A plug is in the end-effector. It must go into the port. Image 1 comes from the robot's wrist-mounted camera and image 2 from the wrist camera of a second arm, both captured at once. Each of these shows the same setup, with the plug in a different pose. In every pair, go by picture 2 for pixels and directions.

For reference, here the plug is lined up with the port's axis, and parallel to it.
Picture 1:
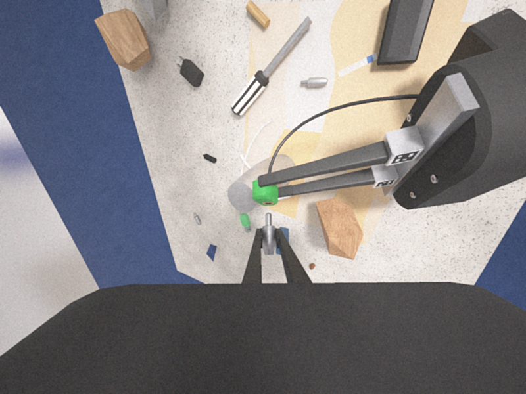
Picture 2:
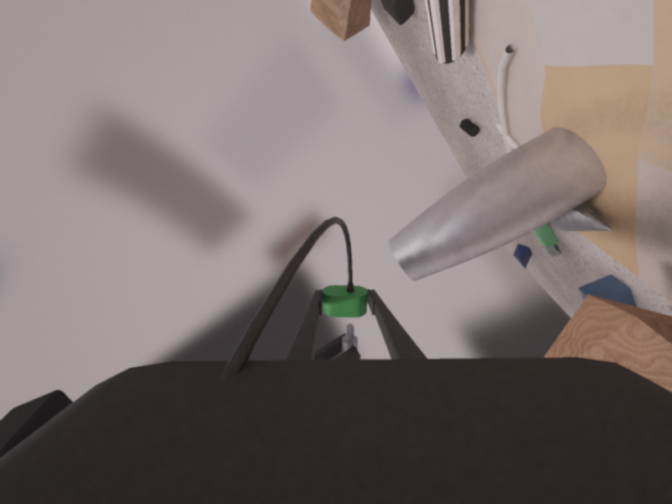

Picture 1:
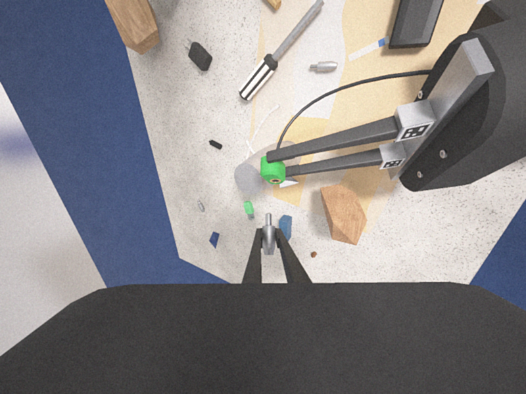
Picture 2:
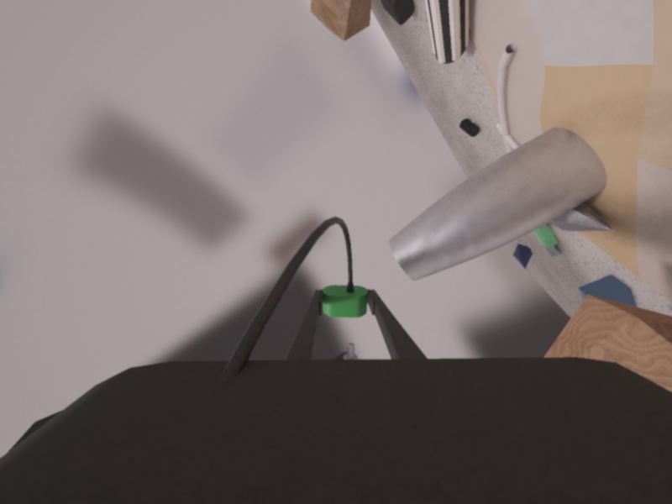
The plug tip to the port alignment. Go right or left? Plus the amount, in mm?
left, 0.6 mm

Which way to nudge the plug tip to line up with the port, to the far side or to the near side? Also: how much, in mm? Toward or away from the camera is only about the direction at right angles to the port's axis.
near side, 6.1 mm
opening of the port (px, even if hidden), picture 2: [350, 313]
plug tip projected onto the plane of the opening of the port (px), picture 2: [351, 308]
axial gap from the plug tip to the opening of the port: 28.3 mm

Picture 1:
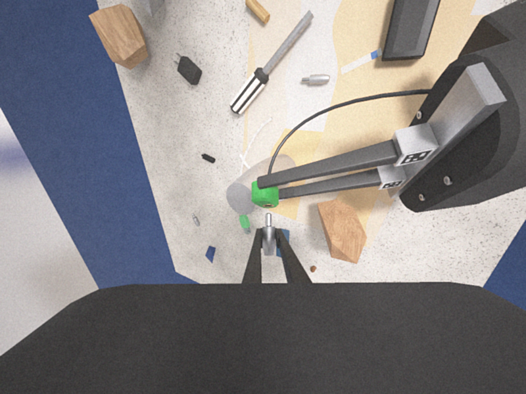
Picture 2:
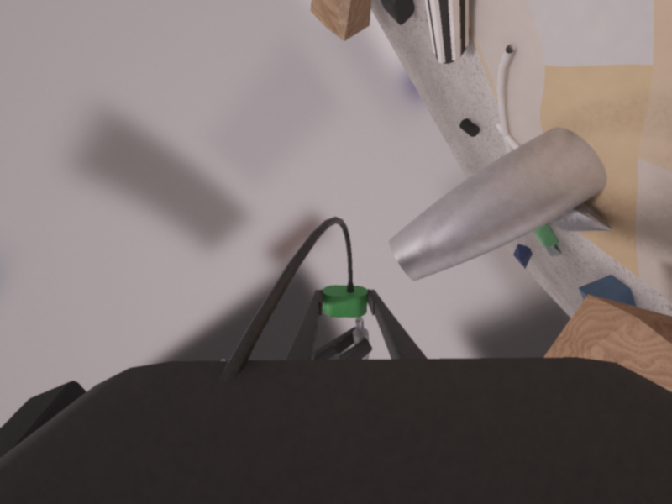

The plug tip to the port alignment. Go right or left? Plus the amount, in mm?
left, 6.0 mm

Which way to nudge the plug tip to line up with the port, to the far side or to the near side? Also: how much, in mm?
near side, 2.1 mm
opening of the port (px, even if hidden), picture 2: [350, 313]
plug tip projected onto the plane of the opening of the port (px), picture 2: [359, 312]
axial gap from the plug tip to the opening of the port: 5.0 mm

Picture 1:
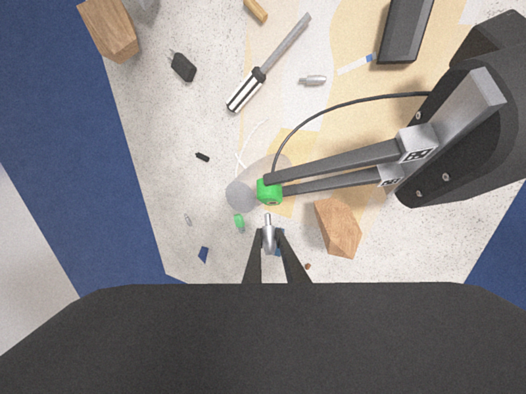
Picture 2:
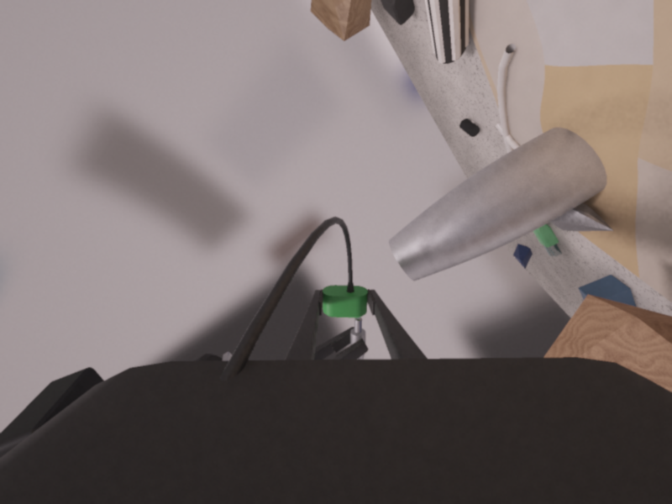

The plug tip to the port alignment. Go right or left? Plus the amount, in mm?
left, 5.5 mm

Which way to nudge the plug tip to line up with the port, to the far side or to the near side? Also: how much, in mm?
near side, 6.6 mm
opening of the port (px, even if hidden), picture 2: [350, 313]
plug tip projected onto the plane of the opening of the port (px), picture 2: [358, 308]
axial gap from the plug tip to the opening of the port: 7.0 mm
